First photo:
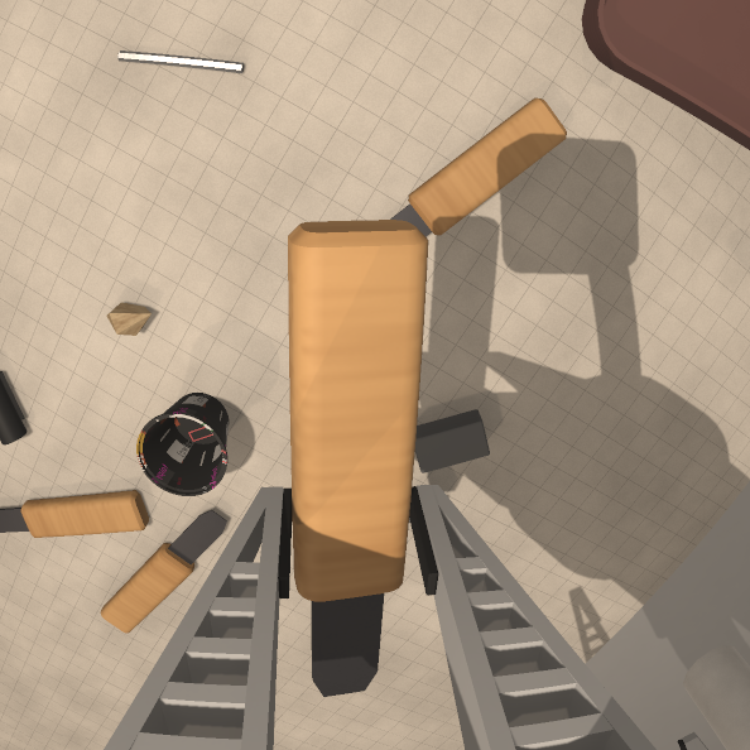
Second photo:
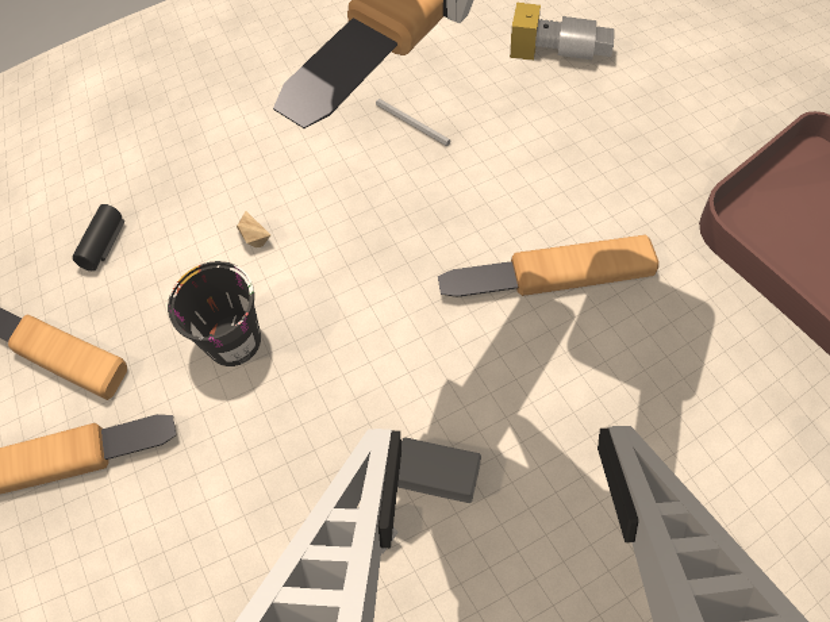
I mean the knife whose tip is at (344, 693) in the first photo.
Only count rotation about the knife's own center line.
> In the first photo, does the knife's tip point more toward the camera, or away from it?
Away
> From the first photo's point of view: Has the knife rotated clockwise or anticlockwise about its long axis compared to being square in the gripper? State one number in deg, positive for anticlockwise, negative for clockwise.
10
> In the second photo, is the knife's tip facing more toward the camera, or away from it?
Toward
